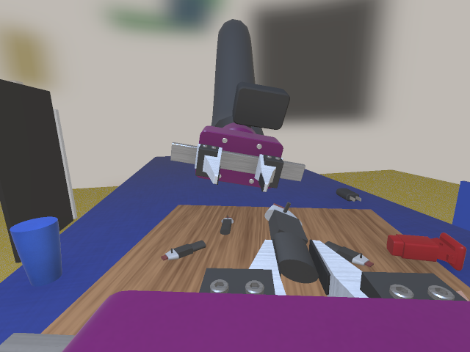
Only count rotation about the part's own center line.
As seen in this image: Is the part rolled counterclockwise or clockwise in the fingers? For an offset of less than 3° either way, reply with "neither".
clockwise
